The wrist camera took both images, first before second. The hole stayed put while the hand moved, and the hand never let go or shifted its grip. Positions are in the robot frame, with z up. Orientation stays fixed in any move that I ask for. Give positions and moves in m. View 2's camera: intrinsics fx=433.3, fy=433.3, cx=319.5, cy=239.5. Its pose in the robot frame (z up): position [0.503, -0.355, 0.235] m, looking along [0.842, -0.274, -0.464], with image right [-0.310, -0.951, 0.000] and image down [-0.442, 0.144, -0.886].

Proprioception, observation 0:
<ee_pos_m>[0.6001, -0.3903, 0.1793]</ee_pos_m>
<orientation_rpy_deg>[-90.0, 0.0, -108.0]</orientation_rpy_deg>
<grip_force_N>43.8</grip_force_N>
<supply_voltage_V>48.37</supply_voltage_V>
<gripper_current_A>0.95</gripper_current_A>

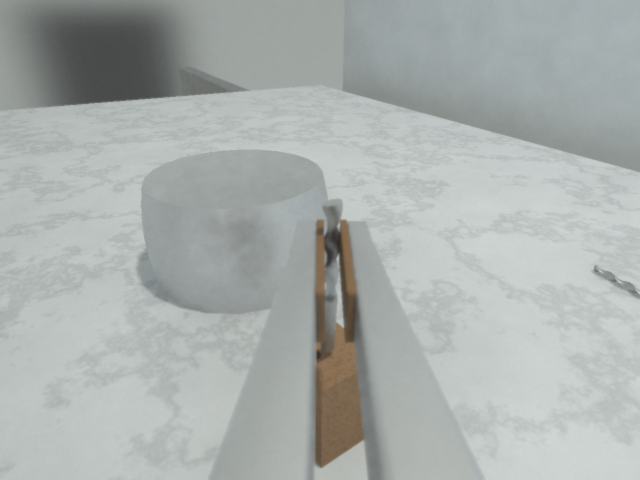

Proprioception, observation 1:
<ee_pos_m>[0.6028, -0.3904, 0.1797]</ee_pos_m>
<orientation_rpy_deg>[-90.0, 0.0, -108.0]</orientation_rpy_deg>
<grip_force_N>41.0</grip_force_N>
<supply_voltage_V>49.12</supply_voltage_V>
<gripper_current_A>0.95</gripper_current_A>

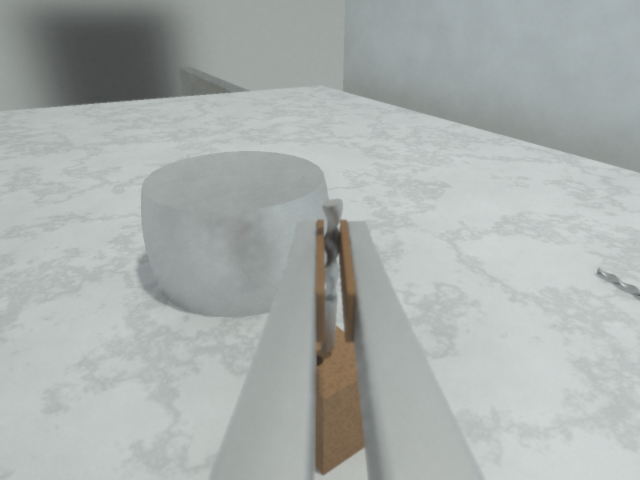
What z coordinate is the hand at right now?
0.1797 m
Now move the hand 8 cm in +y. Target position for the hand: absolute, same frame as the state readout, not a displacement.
[0.6028, -0.3104, 0.1797]
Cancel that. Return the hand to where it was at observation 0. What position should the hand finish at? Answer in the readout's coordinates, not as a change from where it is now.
[0.6001, -0.3903, 0.1793]
